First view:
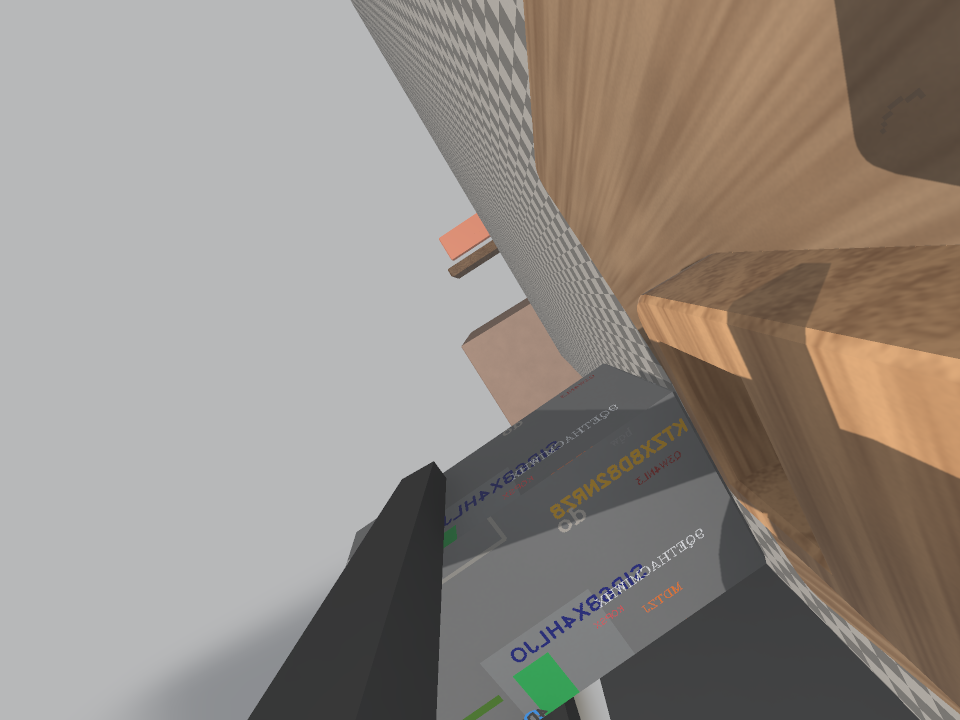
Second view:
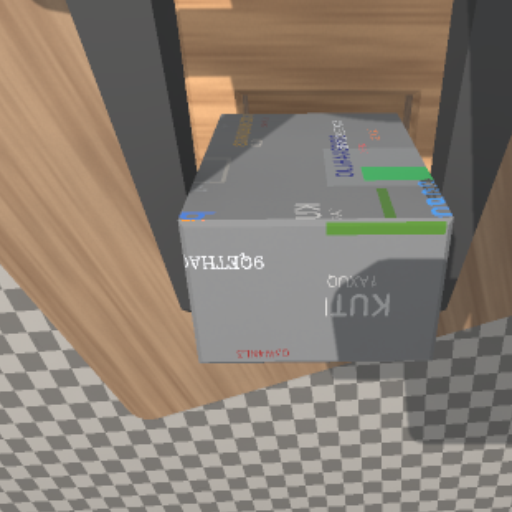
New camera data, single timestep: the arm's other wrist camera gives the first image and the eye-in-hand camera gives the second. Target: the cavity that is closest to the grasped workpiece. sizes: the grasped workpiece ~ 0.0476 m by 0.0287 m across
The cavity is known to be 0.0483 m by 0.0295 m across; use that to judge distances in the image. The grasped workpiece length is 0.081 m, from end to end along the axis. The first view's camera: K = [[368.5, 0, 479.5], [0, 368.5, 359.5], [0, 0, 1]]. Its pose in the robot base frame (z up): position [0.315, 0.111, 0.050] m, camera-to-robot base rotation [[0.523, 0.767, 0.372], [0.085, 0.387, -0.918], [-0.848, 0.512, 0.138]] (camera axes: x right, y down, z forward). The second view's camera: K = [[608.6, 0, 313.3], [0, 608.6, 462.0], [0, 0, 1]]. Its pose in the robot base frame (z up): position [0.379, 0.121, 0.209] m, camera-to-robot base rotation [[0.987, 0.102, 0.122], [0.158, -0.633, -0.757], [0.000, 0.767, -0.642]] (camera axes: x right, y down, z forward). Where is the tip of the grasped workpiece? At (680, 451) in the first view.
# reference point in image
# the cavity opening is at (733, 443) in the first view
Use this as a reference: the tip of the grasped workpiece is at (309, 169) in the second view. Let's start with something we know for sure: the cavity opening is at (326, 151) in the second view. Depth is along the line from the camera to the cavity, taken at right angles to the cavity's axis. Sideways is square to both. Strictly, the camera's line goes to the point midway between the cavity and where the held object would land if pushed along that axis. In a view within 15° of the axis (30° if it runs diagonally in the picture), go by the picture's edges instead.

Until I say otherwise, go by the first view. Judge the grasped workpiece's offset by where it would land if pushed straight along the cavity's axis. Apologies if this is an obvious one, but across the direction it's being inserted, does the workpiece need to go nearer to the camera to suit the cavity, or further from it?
further

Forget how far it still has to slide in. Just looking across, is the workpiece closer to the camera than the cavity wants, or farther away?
closer

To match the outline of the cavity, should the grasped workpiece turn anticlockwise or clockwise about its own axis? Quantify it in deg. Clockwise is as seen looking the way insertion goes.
0.0°

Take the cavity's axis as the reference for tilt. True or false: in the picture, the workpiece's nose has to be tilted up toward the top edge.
False

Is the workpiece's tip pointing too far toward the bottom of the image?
No

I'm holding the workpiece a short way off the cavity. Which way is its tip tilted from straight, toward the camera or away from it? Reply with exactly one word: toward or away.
away

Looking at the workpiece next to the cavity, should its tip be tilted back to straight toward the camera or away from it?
Its tip should be tilted back toward the camera.
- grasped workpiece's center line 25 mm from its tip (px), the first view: (594, 509)
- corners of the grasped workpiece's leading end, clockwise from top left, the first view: (609, 365), (675, 391), (764, 554), (683, 491)
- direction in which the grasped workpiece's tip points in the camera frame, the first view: [0.83, -0.56, 0.01]
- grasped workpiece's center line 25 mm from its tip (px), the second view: (311, 198)
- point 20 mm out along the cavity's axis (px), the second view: (327, 183)
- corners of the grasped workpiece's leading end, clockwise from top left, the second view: (225, 117), (392, 116), (385, 216), (233, 217)
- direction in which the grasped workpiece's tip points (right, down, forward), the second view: [-0.02, -0.66, 0.75]
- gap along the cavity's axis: 12 mm
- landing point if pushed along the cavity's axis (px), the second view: (309, 151)
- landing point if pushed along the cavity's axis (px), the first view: (726, 427)
